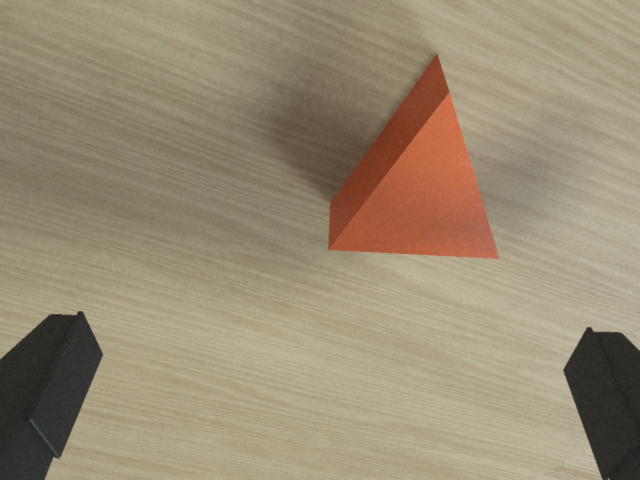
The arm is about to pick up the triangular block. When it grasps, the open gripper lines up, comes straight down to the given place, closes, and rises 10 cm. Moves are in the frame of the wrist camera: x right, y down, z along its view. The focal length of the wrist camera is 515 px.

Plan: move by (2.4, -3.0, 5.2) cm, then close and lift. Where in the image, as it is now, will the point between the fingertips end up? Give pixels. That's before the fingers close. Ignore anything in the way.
(406, 211)

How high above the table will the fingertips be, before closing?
0.8 cm

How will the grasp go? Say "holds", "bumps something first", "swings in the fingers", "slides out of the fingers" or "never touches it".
holds

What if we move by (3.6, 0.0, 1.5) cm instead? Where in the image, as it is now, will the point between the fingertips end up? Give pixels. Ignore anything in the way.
(479, 328)

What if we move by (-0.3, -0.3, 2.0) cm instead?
(315, 311)

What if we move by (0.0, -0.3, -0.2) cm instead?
(331, 326)

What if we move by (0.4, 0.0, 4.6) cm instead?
(341, 310)

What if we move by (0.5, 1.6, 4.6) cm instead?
(344, 363)

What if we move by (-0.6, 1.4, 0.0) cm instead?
(304, 408)

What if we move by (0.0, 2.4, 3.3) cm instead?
(328, 407)
